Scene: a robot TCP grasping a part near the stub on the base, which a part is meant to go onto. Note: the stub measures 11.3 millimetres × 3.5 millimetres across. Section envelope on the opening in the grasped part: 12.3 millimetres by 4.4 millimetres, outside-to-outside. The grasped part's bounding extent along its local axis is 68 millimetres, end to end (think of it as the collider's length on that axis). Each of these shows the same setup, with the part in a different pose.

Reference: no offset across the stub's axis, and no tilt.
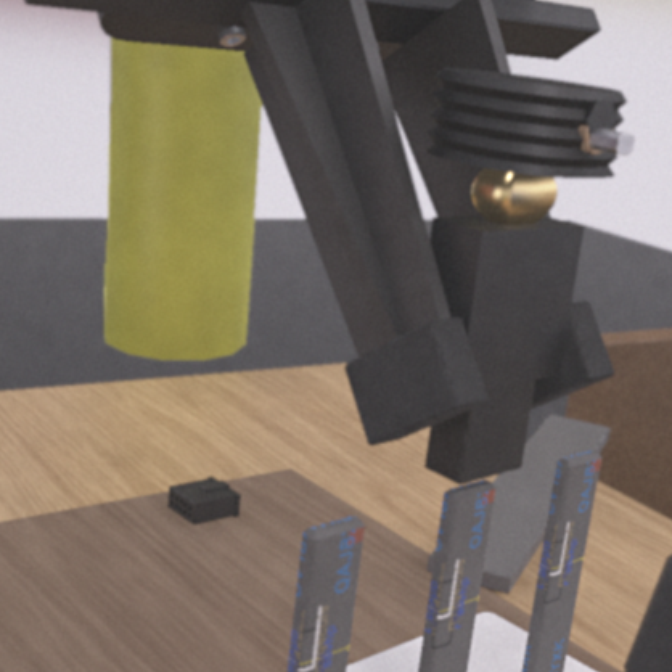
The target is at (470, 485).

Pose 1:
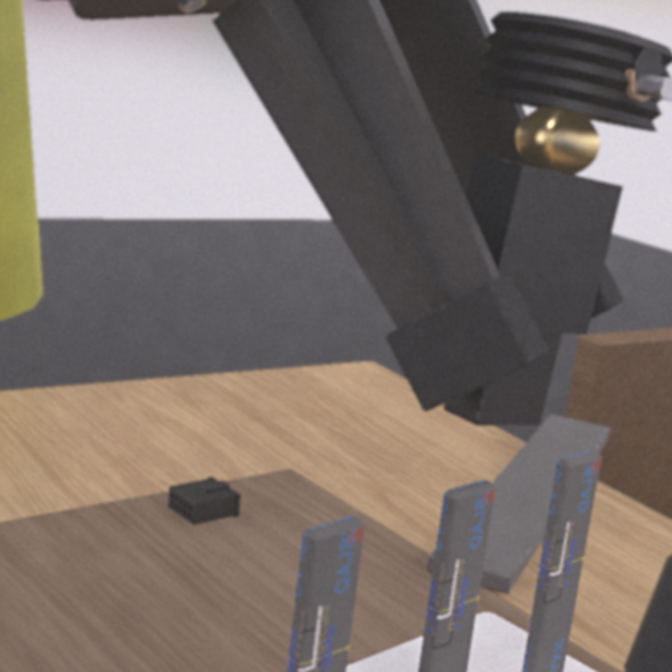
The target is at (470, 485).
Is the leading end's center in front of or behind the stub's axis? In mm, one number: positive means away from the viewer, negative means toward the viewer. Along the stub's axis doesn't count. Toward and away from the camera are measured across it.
2

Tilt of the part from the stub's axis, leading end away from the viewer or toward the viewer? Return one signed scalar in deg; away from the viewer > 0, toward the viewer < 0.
-5
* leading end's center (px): (492, 417)
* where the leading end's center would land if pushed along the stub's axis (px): (482, 483)

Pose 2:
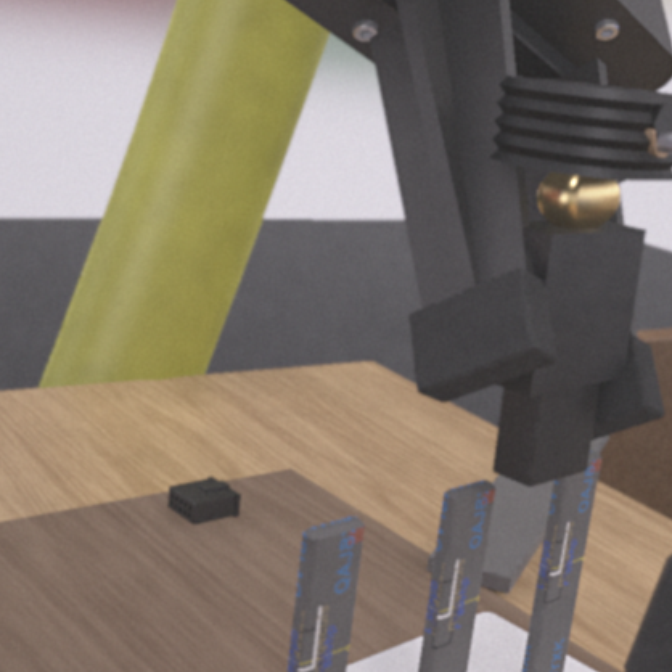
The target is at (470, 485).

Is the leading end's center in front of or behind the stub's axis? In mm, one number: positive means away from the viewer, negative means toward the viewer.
3

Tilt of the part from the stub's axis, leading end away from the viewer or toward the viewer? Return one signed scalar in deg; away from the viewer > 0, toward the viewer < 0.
-1
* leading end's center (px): (540, 471)
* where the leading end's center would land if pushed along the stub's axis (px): (536, 490)

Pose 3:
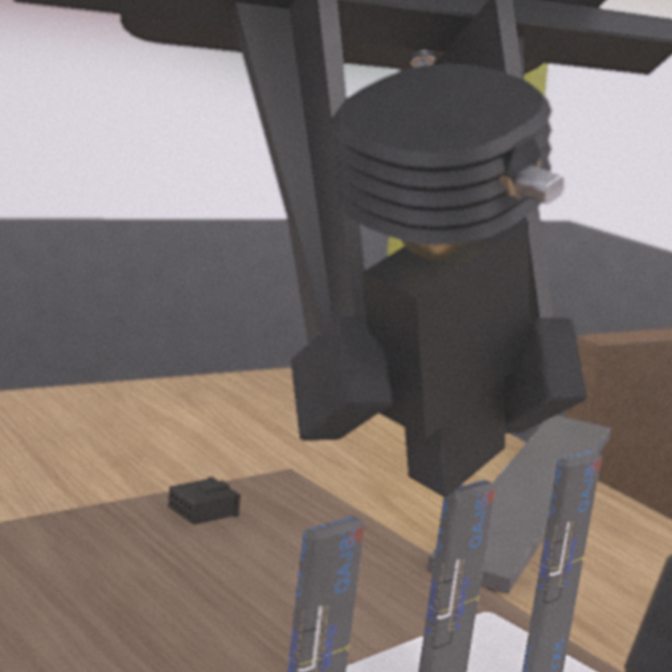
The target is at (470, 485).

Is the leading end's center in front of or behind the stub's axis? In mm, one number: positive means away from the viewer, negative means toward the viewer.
-2

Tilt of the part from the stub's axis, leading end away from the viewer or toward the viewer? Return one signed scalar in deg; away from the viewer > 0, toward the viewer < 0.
22
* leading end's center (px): (457, 462)
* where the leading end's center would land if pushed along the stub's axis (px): (453, 487)
